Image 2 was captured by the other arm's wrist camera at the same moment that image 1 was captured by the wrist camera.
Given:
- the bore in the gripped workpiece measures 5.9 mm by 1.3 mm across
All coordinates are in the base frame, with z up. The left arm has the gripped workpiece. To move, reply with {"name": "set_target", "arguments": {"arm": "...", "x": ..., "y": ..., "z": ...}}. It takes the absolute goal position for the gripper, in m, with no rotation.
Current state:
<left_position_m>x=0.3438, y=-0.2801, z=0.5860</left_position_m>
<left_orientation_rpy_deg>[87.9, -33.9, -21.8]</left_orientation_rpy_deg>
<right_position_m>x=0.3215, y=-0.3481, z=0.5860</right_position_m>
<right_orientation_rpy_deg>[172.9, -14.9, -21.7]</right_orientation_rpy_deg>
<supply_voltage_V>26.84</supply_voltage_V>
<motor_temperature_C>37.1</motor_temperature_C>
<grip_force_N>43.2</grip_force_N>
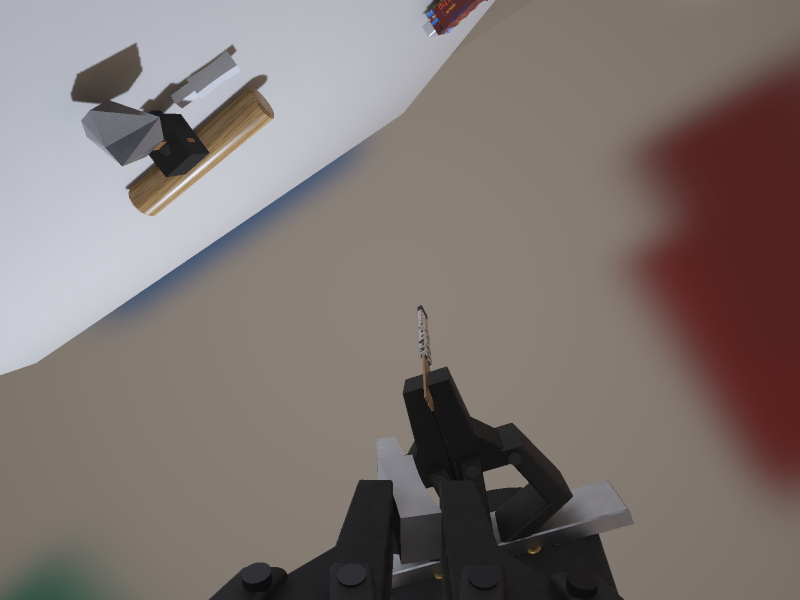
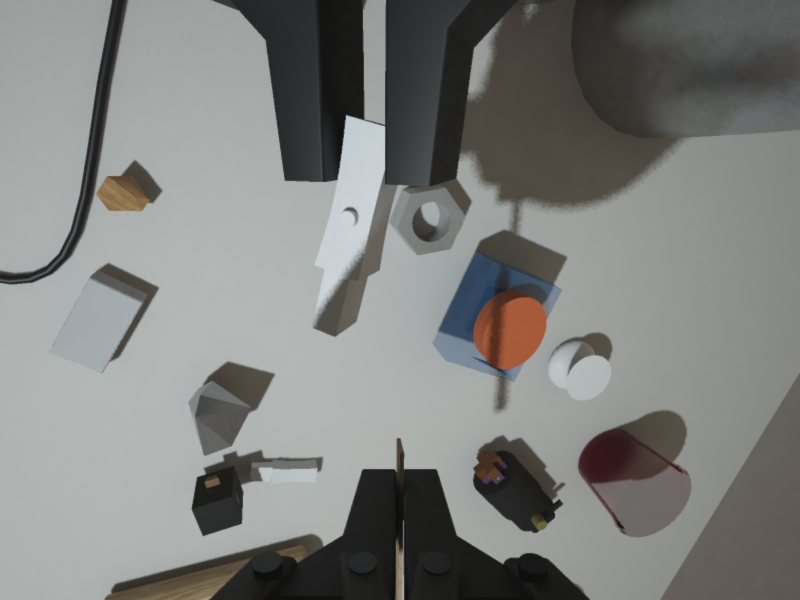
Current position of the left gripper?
x=0.3438, y=-0.2801, z=0.5860
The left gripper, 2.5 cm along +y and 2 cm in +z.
{"name": "set_target", "arguments": {"arm": "left", "x": 0.3438, "y": -0.2551, "z": 0.6060}}
